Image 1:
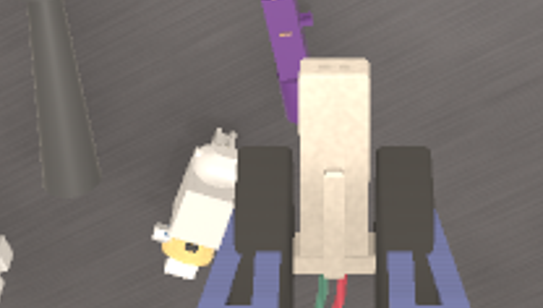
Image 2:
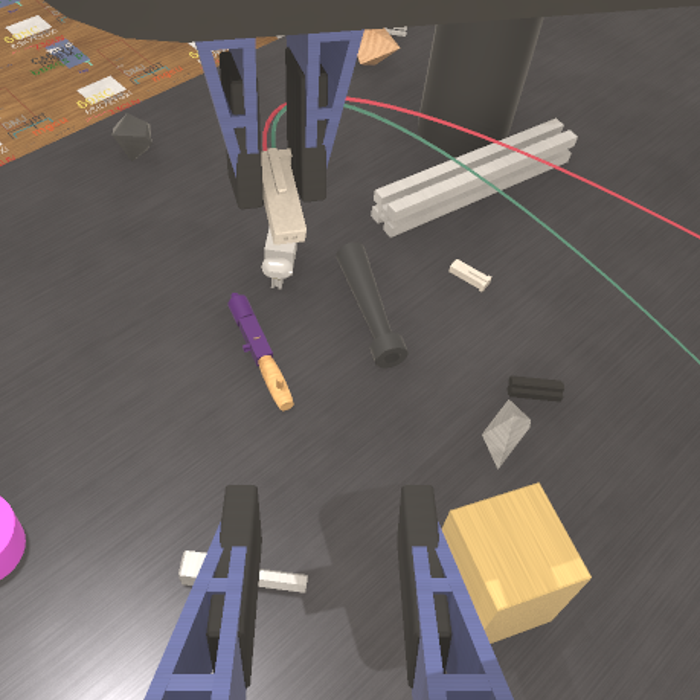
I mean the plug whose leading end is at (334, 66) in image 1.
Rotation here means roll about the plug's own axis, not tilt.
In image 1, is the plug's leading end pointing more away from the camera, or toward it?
Toward
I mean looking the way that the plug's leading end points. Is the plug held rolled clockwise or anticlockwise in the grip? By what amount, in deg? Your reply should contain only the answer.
0°
